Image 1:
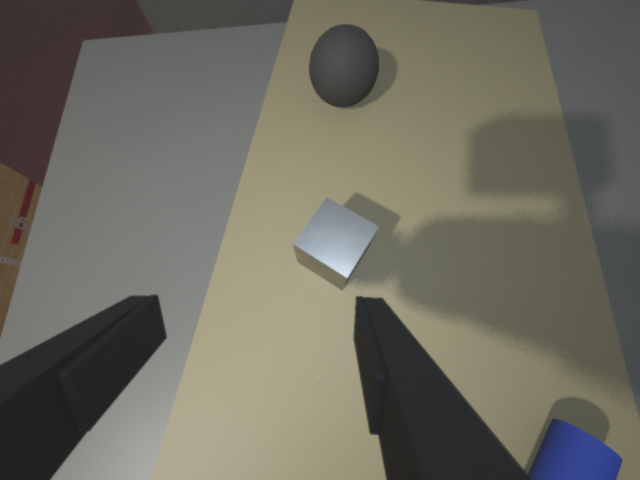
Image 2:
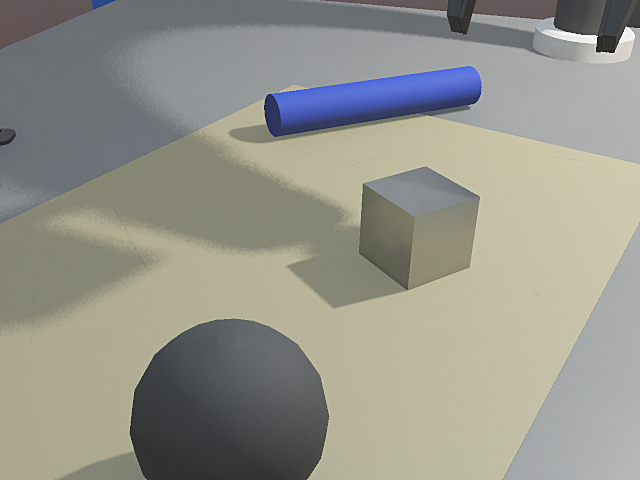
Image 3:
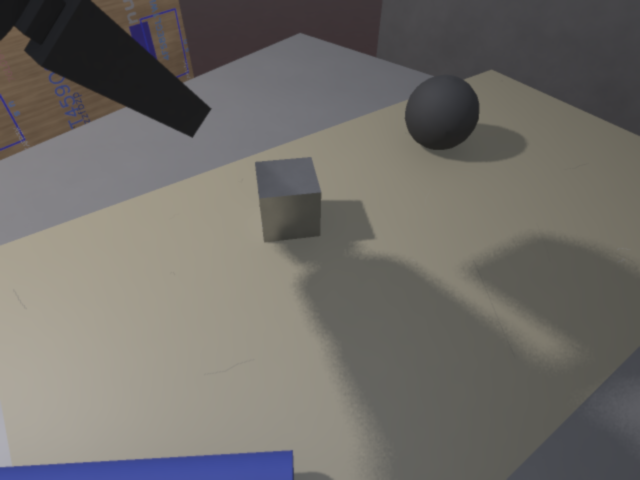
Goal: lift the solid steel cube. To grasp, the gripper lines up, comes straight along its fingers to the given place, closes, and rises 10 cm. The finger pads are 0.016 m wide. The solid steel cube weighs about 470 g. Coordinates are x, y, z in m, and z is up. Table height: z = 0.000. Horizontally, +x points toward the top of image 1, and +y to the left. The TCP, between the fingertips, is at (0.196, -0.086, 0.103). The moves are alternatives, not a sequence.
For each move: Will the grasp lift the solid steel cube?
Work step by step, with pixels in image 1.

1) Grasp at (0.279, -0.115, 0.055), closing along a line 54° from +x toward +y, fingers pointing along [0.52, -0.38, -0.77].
Open fingertips: (294, 158) and (378, 209)
Their height above the table: 0.055 m
Way in: clear.
Between the pads: nothing. They close 0.016 m to the side of it.
Answer: No

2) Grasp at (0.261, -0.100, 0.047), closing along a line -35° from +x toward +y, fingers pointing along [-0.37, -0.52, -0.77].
Open fingertips: (279, 253) and (339, 179)
Their height above the table: 0.047 m
Way in: clear.
Between the pads: nothing. They close 0.005 m short of it.
Answer: No

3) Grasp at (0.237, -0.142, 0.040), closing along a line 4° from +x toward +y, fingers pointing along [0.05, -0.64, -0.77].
Open fingertips: (372, 209) and (388, 308)
Their height above the table: 0.040 m
Way in: clear.
The fingers overlap it by 0.006 m from their tips.
They meet a corner or a slope.
That's too steep for friction to hold.
Answer: No

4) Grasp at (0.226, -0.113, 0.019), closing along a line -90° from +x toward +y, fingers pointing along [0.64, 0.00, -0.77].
Open fingertips: (283, 280) and (378, 281)
Their height above the table: 0.019 m
Way in: clear.
The fingers overlap it by 0.013 m from their tips.
They meet a corner or a slope.
That's too steep for friction to hold.
Answer: No

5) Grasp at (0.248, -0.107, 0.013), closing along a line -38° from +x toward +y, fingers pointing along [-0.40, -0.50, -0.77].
Open fingertips: (293, 287) and (347, 221)
Their height above the table: 0.013 m
Way in: clear.
The fingers overlap it by 0.030 m from their tips.
Width at the pads: 0.040 m
Once gripped, the pads press on it head-on.
Weight: about 470 g
Center of mass: (334, 245)
The pads can hold that.
Answer: Yes

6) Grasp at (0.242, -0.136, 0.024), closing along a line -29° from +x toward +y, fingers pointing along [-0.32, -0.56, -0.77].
Open fingertips: (343, 297) and (384, 219)
Their height above the table: 0.024 m
Way in: clear.
The fingers overlap it by 0.026 m from their tips.
Width at the pads: 0.039 m
Once gripped, the pads press on it head-on.
Weight: about 470 g
Center of mass: (334, 245)
The pads can hold that.
Answer: Yes
